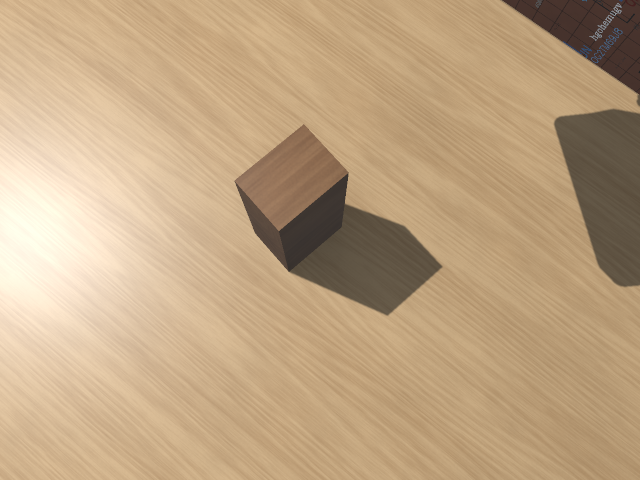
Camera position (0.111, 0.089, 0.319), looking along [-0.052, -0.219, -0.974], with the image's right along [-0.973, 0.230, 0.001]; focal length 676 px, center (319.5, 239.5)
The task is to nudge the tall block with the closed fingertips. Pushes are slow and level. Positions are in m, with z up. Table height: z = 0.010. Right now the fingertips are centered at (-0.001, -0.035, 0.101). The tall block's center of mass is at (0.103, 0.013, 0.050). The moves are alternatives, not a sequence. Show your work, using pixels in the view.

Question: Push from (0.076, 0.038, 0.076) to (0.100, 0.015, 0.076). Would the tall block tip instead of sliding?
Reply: Center of mass: (295, 207)
Path: (380, 233) to (302, 191)
The push is 0.066 m up, and the edge of the base is 0.014 m past the center of mass.
Tipping takes table friction over about 0.2, and most tables have more.
Answer: Yes

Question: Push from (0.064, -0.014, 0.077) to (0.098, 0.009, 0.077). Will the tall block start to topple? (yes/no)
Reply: Center of mass: (295, 207)
Path: (375, 99) to (305, 174)
The push is 0.067 m up, and the edge of the base is 0.017 m past the center of mass.
Tipping takes table friction over about 0.3, and most tables have more.
Answer: yes
